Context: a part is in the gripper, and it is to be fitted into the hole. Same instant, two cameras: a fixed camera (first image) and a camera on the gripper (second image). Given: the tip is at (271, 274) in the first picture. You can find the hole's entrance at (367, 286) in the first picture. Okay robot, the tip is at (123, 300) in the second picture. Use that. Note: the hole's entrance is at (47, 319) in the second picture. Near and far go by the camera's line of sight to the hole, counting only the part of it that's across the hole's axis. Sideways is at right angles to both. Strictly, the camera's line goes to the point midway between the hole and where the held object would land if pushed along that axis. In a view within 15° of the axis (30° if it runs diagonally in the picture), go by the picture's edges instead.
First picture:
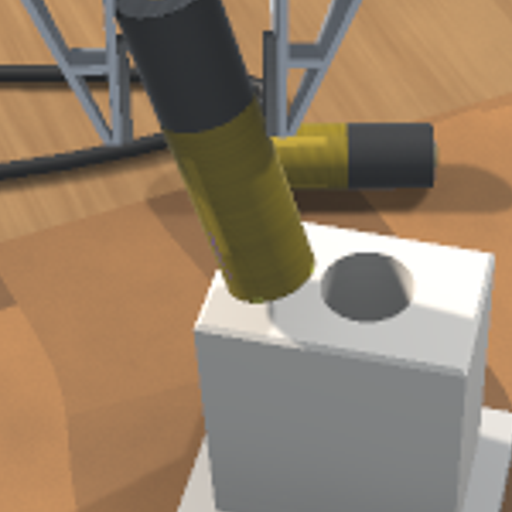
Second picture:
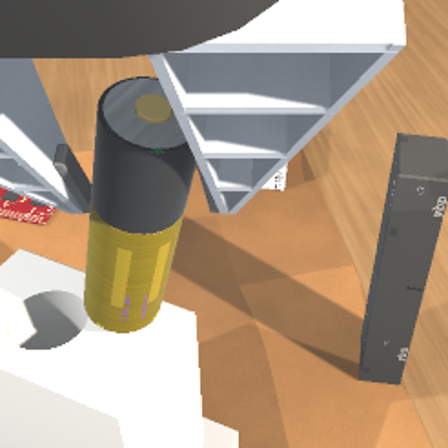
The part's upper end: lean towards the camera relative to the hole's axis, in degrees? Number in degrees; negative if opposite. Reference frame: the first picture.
-9
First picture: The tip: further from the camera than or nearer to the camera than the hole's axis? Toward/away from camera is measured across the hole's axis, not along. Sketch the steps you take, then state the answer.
The first picture: tip at (271, 274), hole at (367, 286)
The second picture: tip at (123, 300), hole at (47, 319)
Let g be the gap along the axis, d the offset away from the first picture's camera, and s the offset to the right in the first picture
s ≈ -19.2 mm
In the first picture it looks 2.4 mm out along the axis: 0.67 g + 0.74 d + 0.03 s = 2.4
In the second picture it looks -0.9 mm out along the axis: 0.68 g - 0.6 d + 0.41 s = -0.9
Solving: g = 7.7 mm, d = -2.9 mm
Answer: Nearer
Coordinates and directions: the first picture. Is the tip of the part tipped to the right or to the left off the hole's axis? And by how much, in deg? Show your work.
Tip at (271, 274)
50 mm back along its center line: (190, 63)
If it were straight, that would be at (259, 81)
The difference has a component of 70.8 px to the left
At about 5.71 px/mm, that's 70.8 / 5.71 = 12.4 mm
Its upper end leans asin(12.4 / 50) = 14° that way, so its tip points to the right
Answer: 14 degrees right
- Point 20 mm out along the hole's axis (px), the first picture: (367, 218)
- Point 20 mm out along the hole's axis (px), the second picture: (31, 262)
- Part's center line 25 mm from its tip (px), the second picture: (132, 242)
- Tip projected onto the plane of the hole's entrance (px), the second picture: (126, 320)
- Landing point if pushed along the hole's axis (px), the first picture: (273, 299)
